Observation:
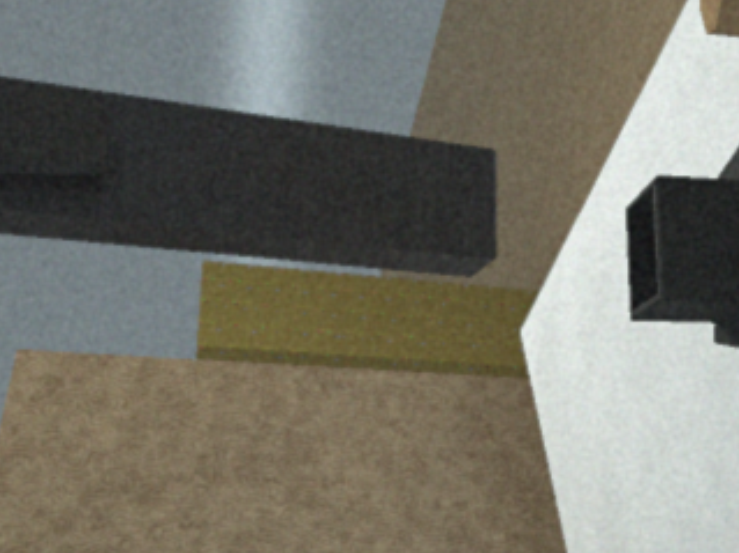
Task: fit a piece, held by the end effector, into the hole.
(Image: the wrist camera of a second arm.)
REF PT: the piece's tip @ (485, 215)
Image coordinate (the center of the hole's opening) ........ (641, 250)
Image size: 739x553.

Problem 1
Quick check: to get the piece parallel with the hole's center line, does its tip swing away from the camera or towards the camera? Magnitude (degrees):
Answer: towards, 9.0 degrees
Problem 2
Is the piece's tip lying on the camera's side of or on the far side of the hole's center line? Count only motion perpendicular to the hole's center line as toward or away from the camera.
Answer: camera's side
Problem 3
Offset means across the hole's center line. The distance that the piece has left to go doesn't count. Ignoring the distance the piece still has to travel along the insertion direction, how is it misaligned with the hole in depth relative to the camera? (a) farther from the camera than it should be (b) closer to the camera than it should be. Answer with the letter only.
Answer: b
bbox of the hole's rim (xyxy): [627, 185, 657, 311]
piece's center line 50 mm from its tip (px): (139, 174)
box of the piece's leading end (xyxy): [474, 154, 497, 273]
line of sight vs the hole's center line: 68.9 degrees
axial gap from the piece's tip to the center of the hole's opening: 26.9 mm
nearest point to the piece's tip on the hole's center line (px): (481, 243)
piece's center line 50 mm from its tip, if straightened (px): (146, 198)
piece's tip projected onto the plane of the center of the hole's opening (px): (649, 223)
